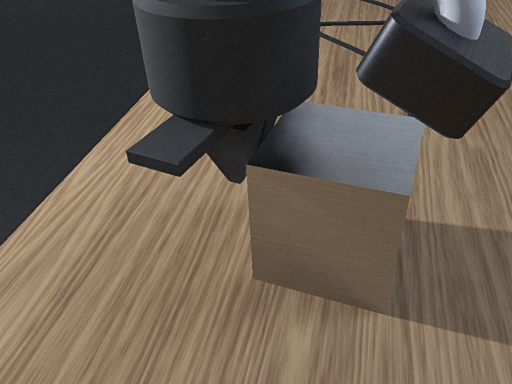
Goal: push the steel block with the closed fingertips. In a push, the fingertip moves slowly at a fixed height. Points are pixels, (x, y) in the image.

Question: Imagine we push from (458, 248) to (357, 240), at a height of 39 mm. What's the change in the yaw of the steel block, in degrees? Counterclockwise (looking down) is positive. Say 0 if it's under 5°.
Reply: -24
